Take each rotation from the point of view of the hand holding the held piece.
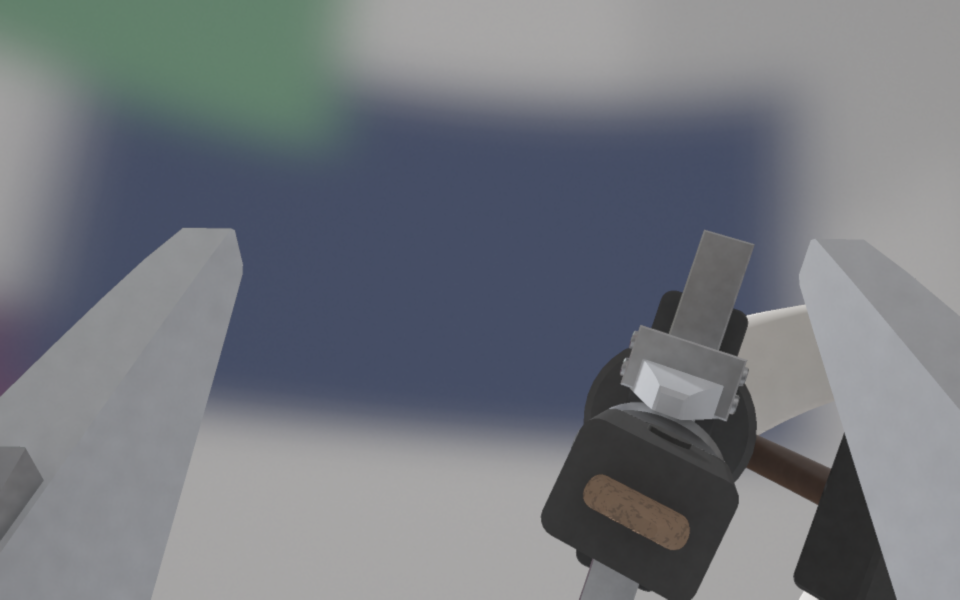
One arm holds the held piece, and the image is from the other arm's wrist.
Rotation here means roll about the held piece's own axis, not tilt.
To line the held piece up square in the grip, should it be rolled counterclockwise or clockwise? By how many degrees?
6 deg clockwise
